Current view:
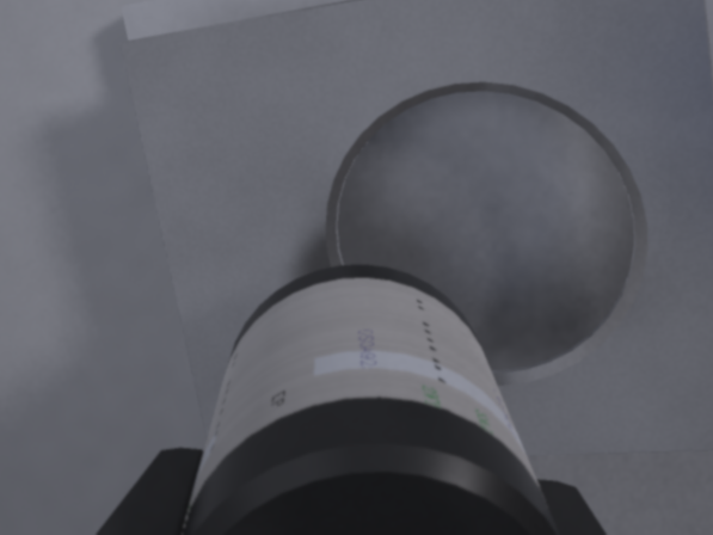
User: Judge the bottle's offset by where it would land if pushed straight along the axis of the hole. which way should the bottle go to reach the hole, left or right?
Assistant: right

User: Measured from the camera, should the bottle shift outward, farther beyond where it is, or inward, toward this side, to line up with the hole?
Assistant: Inward

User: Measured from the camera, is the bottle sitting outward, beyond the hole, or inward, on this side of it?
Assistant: Outward

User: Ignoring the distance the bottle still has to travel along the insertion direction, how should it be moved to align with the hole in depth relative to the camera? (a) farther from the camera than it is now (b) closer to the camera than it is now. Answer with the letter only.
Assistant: b

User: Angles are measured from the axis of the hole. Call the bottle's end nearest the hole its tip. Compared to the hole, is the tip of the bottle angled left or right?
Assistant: Left.

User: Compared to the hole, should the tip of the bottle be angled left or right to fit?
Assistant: Right.
